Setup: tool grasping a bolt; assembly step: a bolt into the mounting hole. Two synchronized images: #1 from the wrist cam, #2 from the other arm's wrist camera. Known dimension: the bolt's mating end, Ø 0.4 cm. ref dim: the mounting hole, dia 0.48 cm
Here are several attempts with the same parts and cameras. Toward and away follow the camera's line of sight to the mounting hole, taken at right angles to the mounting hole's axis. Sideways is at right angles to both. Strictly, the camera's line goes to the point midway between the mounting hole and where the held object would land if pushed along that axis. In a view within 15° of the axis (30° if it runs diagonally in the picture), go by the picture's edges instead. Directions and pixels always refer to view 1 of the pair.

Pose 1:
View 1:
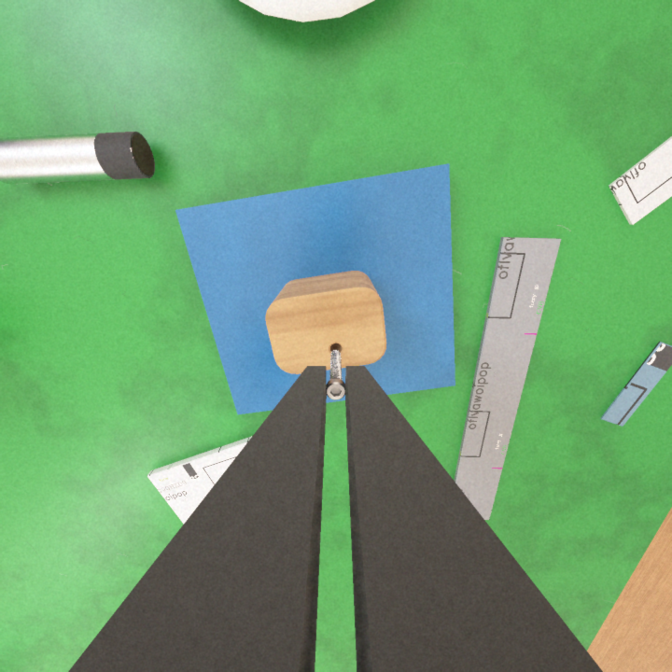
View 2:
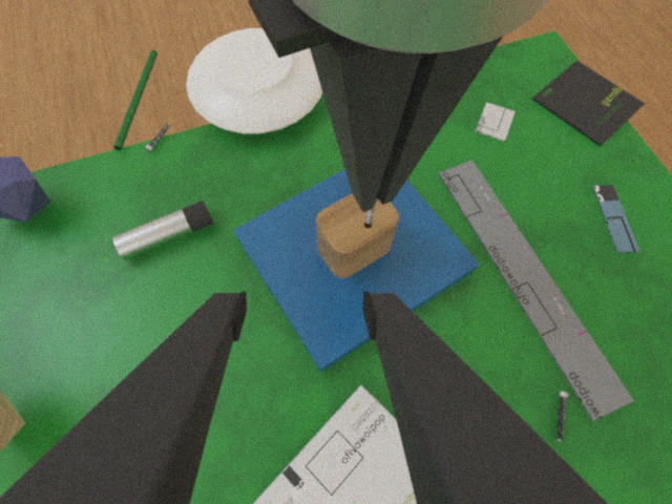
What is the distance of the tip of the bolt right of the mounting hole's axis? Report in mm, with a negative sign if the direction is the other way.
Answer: -0.1
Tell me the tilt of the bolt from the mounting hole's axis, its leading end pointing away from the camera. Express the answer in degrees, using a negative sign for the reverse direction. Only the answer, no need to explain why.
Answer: 0
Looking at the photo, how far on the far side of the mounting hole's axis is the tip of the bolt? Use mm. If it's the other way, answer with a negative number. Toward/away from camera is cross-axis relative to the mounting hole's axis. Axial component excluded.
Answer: 0.1
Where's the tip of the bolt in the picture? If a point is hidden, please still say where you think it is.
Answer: (335, 354)
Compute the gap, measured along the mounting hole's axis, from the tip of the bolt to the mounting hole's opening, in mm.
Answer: 4.9 mm

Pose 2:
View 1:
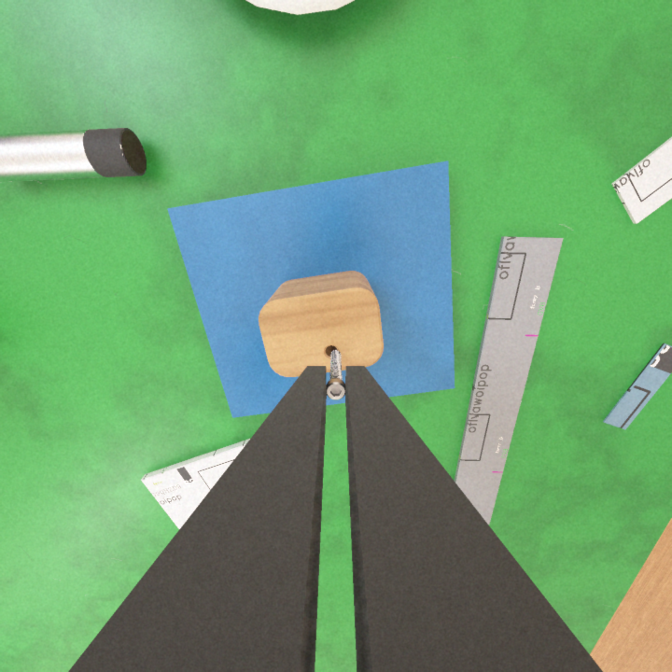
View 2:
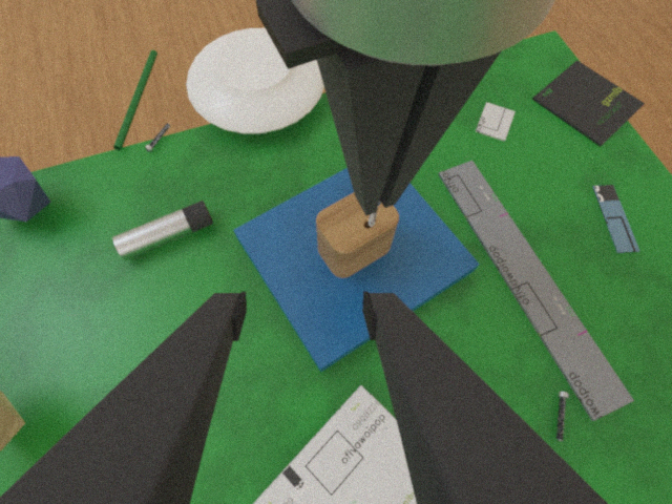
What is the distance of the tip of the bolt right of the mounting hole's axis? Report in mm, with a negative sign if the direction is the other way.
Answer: 1.7
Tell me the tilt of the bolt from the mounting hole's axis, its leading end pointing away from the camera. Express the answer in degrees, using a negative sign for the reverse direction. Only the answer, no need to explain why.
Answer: 0
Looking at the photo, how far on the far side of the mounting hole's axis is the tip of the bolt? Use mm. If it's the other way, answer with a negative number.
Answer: 0.6
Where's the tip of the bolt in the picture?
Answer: (335, 354)
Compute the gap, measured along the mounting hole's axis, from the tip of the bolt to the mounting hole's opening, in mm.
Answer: 1.0 mm

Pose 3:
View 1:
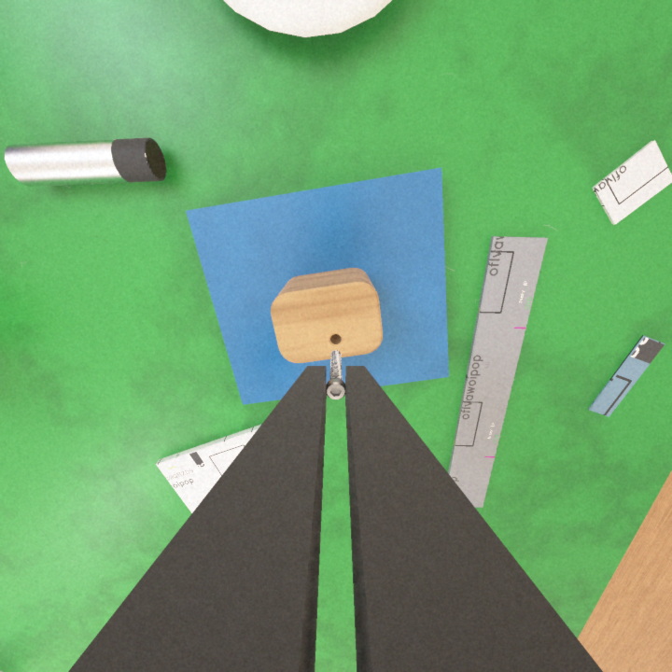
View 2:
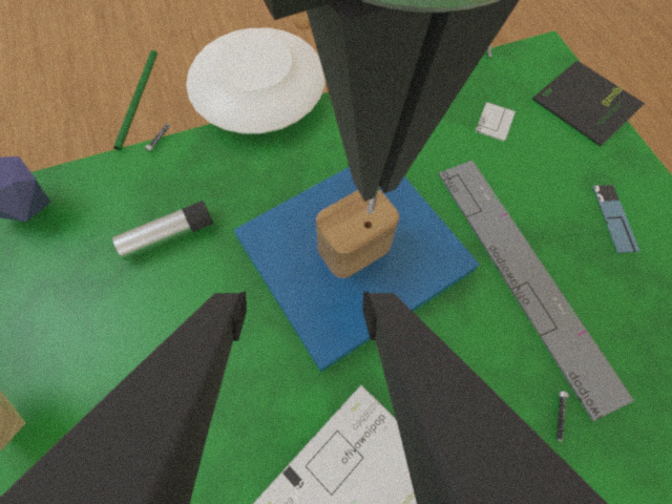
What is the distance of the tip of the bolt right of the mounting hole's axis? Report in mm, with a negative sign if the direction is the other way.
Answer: 0.0
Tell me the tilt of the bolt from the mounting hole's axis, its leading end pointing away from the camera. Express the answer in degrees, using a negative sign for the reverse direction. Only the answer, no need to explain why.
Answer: 0
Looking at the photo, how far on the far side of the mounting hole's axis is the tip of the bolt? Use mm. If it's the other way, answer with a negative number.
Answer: 0.0
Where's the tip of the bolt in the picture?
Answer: (335, 354)
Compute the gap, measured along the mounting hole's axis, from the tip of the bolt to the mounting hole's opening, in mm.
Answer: 15.8 mm

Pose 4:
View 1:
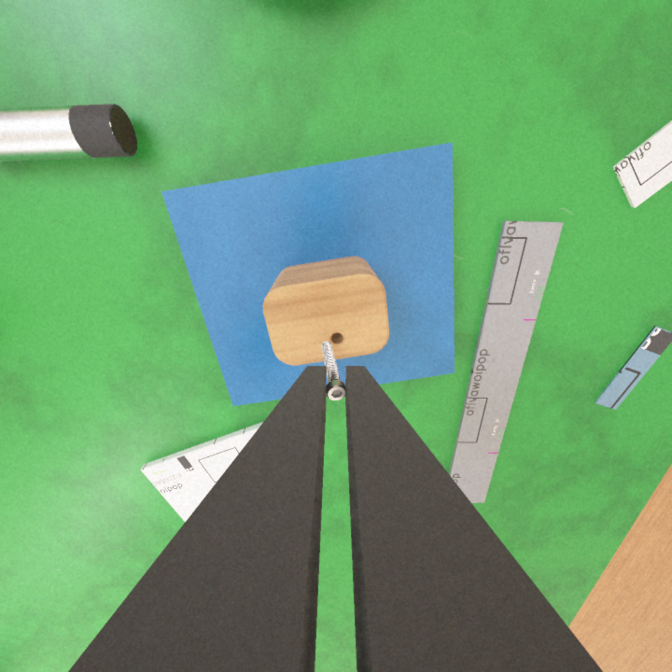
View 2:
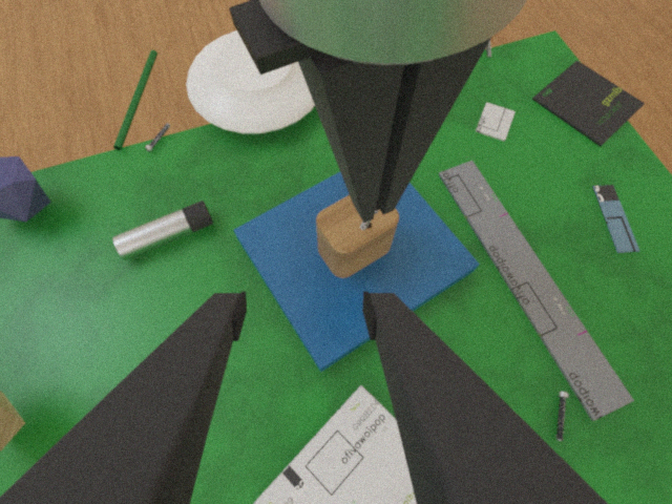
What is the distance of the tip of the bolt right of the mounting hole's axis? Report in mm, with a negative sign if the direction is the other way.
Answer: -4.2
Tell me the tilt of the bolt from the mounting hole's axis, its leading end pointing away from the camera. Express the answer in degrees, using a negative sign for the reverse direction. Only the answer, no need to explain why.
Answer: -8
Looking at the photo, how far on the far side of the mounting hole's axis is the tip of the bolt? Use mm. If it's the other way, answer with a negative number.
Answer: 1.3
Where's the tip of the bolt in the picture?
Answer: (326, 345)
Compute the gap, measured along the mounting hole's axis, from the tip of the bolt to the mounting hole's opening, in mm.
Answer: 2.2 mm

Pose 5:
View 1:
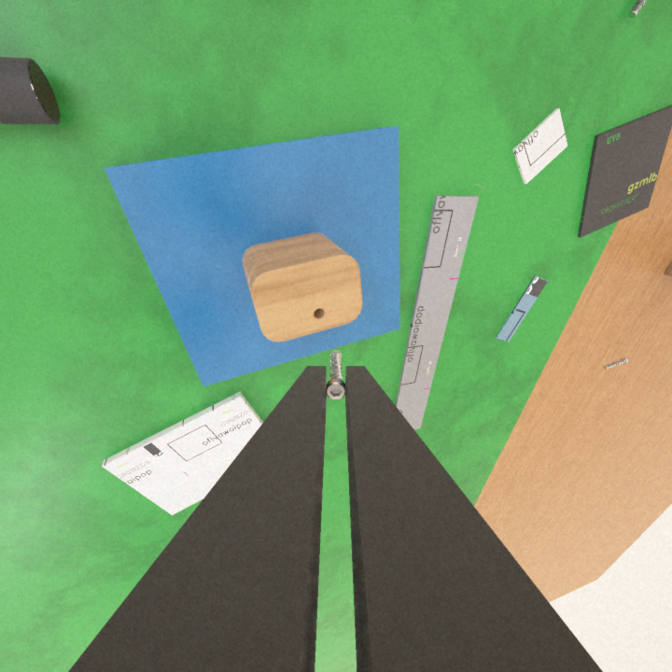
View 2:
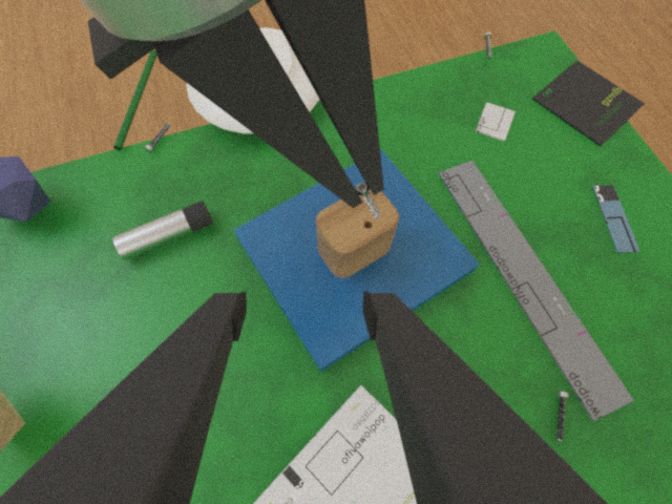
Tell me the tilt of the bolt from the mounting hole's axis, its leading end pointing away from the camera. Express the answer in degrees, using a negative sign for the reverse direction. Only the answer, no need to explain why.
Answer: 18
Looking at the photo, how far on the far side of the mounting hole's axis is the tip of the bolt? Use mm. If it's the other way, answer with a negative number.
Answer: 6.0
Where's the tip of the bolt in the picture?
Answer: (335, 354)
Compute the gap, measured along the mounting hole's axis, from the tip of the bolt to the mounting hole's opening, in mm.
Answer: 22.0 mm
